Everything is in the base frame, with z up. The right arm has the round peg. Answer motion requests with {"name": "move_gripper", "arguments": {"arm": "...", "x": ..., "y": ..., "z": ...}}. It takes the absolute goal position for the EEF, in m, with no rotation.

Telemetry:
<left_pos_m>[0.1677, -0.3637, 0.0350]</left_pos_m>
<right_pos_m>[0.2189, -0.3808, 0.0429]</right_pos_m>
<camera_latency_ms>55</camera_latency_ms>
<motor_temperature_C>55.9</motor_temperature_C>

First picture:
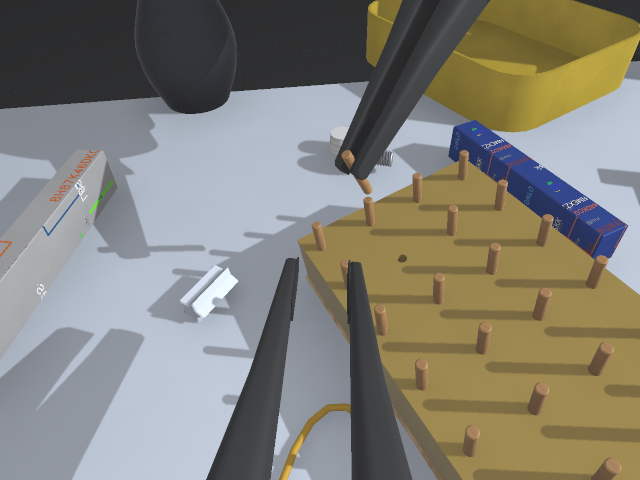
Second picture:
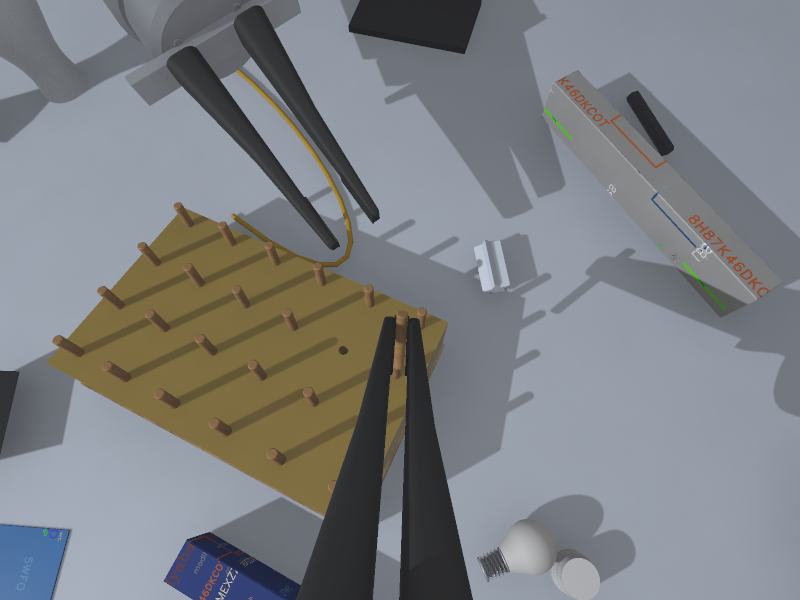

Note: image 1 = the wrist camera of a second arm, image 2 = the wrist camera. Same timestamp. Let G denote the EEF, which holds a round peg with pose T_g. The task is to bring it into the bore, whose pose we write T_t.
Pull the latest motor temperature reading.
55.9 C
